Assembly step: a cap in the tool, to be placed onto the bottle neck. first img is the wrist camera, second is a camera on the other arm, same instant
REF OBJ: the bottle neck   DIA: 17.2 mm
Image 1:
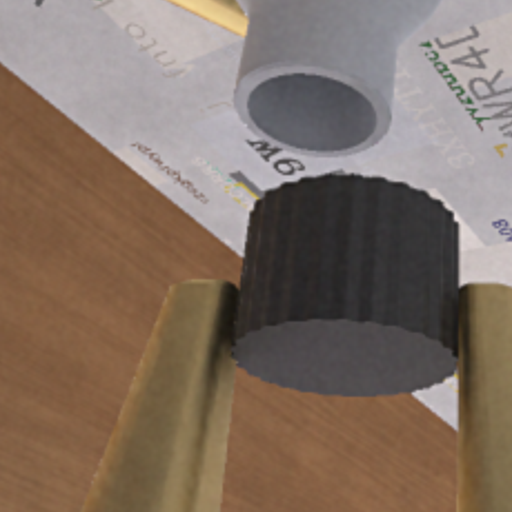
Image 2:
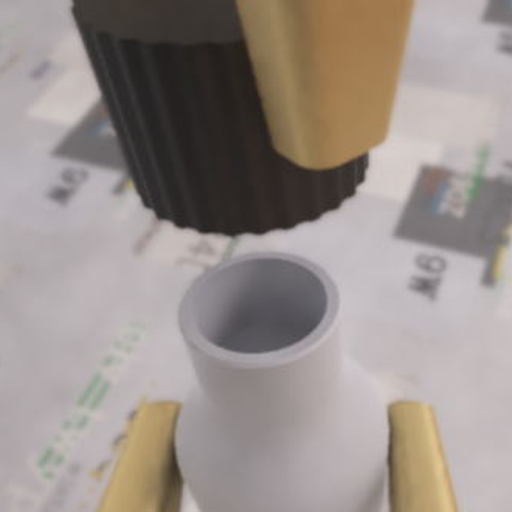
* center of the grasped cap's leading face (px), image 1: (355,229)
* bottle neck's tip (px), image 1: (312,115)
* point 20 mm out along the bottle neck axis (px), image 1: (288,281)
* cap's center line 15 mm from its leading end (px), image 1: (345,361)
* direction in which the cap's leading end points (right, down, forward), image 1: [0.02, -0.89, 0.46]
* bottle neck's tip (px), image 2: (260,302)
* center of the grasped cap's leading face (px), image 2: (253,165)
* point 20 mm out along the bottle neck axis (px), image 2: (225,116)
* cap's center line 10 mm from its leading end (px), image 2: (234,55)
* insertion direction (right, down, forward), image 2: [0.00, 0.62, 0.78]
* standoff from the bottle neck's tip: 11.4 mm
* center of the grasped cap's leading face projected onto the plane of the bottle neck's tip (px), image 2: (267,257)
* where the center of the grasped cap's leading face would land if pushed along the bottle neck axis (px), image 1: (364,141)
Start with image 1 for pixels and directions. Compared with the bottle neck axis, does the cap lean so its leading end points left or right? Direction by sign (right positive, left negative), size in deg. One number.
-2
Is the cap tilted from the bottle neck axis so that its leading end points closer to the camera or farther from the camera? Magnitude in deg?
0°
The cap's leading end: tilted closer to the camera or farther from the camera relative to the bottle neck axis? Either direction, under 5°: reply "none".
none
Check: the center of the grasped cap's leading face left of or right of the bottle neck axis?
right
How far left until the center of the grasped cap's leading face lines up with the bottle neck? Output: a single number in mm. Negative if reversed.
6.1
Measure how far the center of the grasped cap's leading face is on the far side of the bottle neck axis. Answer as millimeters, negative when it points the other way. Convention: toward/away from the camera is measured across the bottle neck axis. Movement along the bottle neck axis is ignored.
3.6
